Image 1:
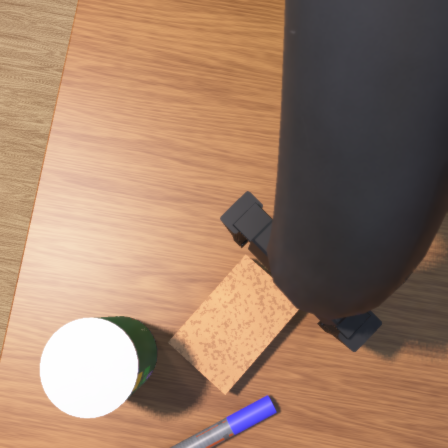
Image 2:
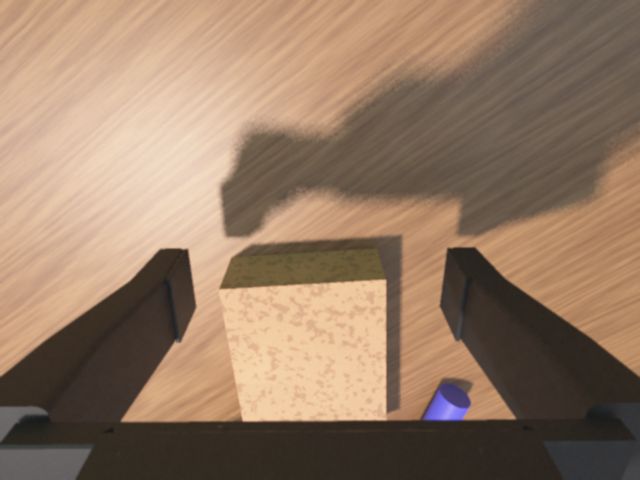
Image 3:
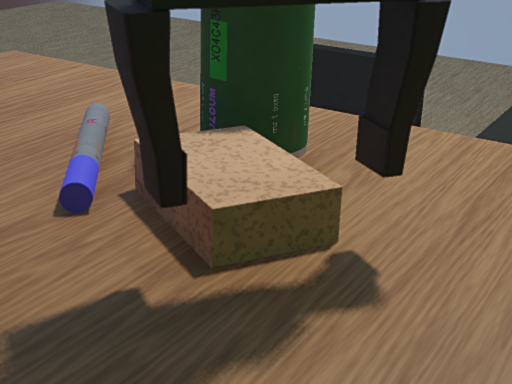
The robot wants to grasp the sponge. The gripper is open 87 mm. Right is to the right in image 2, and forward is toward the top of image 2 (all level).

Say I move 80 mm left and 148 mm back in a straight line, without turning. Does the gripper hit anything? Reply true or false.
true
